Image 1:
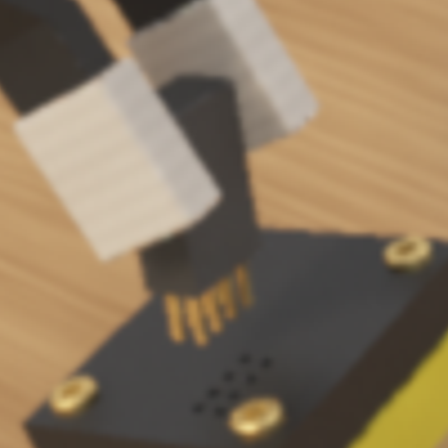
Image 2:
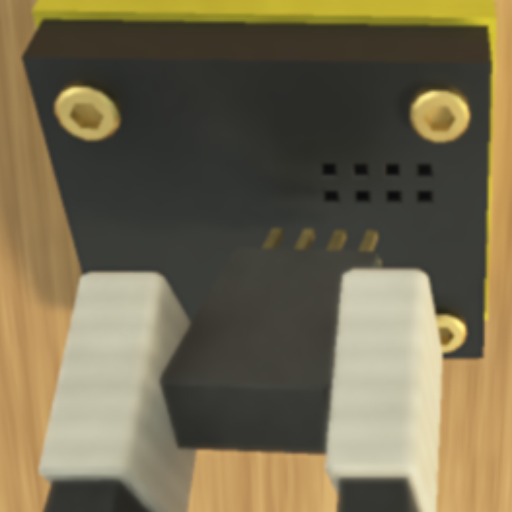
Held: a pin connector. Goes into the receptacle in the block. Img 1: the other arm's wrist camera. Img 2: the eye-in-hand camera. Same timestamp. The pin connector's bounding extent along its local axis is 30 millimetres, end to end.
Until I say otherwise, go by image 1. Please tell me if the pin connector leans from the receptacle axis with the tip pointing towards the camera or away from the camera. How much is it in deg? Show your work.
If it were straight, the pin connector would be seen about 62° from end-on
It's seen about 65° from end-on
Its tail end leans 65 - 62 = 3° away from the camera, so its tip points towards the camera
=> Towards, 3°
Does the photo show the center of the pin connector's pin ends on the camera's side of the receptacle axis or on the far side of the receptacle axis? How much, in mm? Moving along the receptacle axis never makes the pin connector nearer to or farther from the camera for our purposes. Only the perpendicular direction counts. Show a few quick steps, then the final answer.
Image 1: tip at (214, 321), receptacle at (232, 384)
Image 2: tip at (327, 246), receptacle at (377, 184)
Let g be the gap along the axis, d the offset away from image 1's camera, and s the offset to the right in image 1
s ≈ 0.9 mm
In image 1 it looks 8.2 mm out along the axis: 0.87 g + 0.5 d = 8.2
In image 2 it looks -5.1 mm across the axis (right is positive): -0.62 d - 0.79 s = -5.1
Solving: g = 5.4 mm, d = 7.1 mm
=> Far side, 7.1 mm
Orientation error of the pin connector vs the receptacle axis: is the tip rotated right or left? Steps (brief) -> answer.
Tip at (214, 321)
30 mm back along its center line: (173, 99)
If it were straight, that would be at (130, 115)
The difference has a component of 45.8 px right
At about 8.34 px/mm, that's 45.8 / 8.34 = 5.5 mm
Its tail end leans asin(5.5 / 30) = 11° that way, so its tip points left
=> Left
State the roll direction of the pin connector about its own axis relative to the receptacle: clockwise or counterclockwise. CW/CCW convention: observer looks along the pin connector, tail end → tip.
Counterclockwise
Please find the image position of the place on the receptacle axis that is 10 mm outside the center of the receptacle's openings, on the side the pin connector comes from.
(205, 319)
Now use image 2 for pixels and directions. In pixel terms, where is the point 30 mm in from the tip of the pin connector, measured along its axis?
(249, 418)
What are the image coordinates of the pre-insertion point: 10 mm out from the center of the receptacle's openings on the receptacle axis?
(374, 236)
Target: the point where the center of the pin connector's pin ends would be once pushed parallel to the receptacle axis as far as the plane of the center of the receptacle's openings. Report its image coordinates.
(330, 219)
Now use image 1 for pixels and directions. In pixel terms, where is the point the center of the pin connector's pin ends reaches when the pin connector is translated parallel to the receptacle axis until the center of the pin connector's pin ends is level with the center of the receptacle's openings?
(228, 355)
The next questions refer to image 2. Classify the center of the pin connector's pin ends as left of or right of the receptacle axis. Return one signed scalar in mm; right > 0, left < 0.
-5.0
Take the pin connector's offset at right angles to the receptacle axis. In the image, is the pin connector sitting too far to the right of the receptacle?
No
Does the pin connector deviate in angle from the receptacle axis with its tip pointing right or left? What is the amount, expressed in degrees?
Right, 10°
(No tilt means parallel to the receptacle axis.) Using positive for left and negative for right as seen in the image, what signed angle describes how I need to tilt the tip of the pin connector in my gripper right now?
10°
